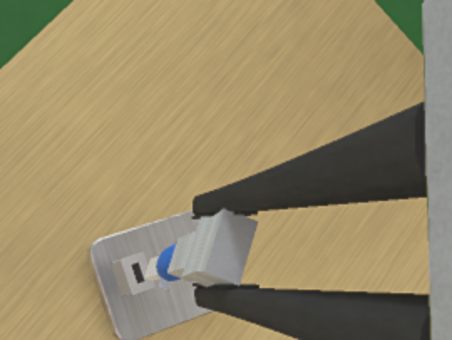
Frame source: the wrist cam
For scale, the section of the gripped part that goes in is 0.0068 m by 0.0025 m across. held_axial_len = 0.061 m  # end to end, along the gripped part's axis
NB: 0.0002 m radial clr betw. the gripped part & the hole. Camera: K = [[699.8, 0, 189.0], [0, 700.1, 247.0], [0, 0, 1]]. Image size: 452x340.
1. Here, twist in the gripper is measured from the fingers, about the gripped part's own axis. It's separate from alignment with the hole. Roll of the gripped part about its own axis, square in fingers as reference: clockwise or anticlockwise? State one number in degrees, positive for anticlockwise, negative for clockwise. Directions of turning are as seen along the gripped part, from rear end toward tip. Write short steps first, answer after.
Across its tip, its midline runs from (147, 279) to (153, 260)
Square in the fingers, that would run from (151, 280) to (150, 259)
So it's rolled about 23° clockwise
Answer: -23
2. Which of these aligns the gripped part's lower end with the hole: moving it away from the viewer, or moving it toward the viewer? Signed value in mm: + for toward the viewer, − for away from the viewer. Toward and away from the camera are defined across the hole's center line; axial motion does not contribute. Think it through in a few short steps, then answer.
Tip at (150, 269), hole at (137, 273)
Gap along the axis ≈ 18.3 mm
Pushed straight in, it lands at (133, 274)
Its miss has a component of 4.4 px toward the viewer
Scale that way ≈ 2.76 px/mm
Offset = 4.4 / 2.76 = 1.6 mm
Answer: -1.6
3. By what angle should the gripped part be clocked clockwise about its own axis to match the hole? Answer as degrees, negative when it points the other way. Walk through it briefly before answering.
Across its tip, its midline runs from (147, 279) to (153, 260)
Matched to the hole, that would run from (153, 279) to (147, 259)
So it's rolled about 39° clockwise
Answer: -39
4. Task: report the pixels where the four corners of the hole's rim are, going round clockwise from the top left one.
(131, 264), (138, 262), (144, 281), (137, 284)
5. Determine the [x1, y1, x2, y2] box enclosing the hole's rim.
[131, 262, 144, 284]
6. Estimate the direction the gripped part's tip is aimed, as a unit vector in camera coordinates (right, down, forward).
[-0.38, 0.12, 0.92]
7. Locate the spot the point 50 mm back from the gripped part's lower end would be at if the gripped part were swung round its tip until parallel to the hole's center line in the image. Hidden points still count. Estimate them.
(212, 251)
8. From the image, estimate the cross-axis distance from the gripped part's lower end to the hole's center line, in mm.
1.6 mm
